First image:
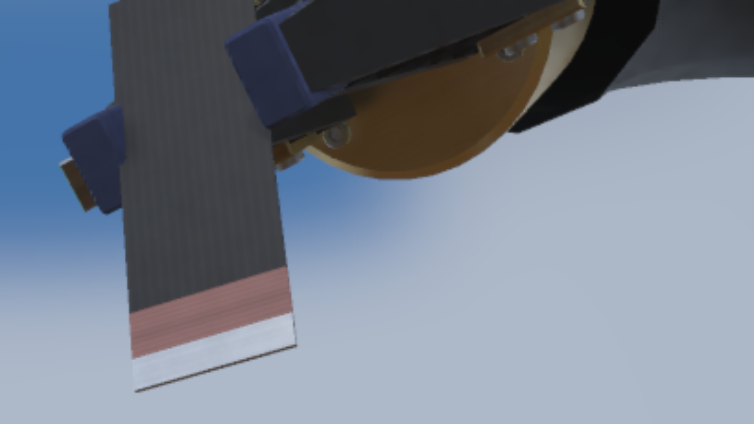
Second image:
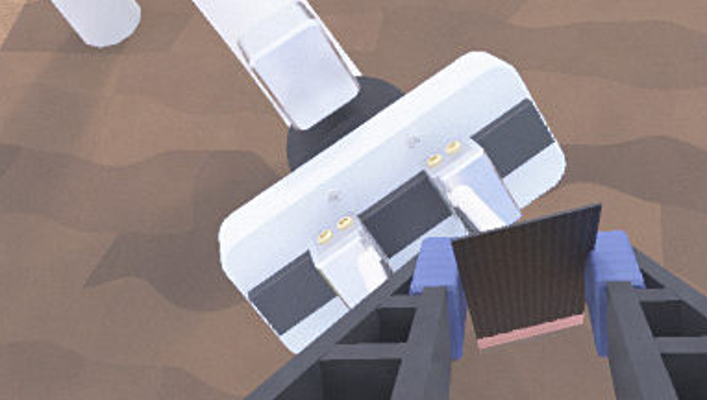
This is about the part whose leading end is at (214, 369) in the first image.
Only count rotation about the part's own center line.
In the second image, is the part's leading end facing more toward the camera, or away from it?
away
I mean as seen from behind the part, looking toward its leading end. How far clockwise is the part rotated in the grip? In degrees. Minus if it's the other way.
-13
